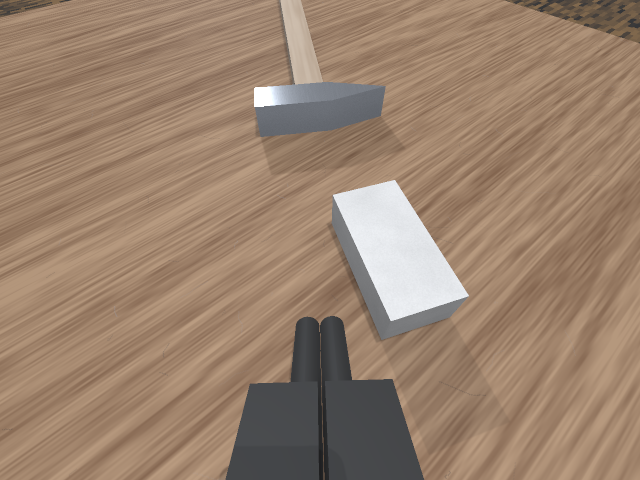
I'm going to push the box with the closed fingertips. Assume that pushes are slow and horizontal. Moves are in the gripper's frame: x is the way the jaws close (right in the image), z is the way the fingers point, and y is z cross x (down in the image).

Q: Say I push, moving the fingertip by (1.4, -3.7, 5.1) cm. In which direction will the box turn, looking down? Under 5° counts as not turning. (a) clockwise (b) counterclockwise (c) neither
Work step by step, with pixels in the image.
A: The push goes from (320, 335) to (343, 222).
In the image, it goes mostly up.
The center of mass is at (388, 253).
The push's line passes left of the center of mass.
Pushing up, left of the center of mass, turns it clockwise.
Answer: a

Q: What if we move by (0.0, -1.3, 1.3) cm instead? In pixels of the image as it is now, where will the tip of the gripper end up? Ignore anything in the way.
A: (318, 294)

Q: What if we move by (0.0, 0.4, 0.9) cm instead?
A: (319, 330)

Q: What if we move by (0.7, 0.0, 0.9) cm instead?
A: (335, 323)

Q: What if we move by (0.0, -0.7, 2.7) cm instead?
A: (318, 292)
